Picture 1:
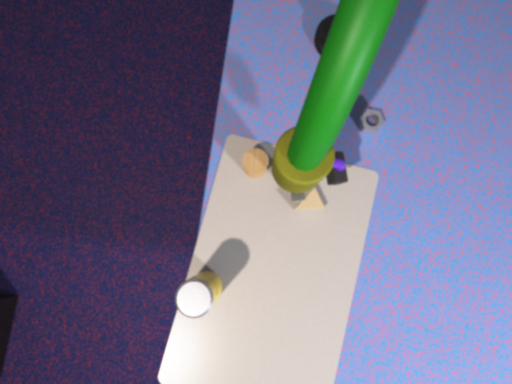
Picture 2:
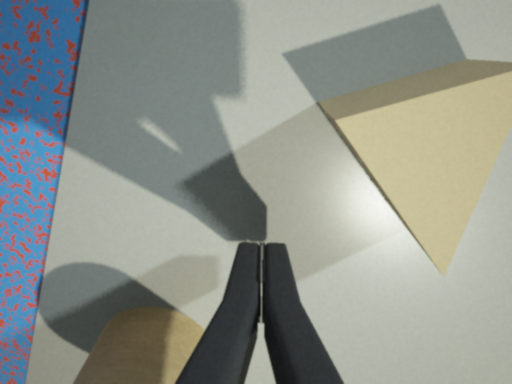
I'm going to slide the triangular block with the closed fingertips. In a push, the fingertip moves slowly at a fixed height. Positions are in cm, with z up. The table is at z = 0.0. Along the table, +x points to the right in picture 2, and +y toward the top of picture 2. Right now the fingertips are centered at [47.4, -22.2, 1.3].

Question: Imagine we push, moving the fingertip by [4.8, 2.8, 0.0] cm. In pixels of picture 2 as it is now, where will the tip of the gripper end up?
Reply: [449, 176]

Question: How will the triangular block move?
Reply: It slides, and turns counterclockwise by about 55° (seen from above).
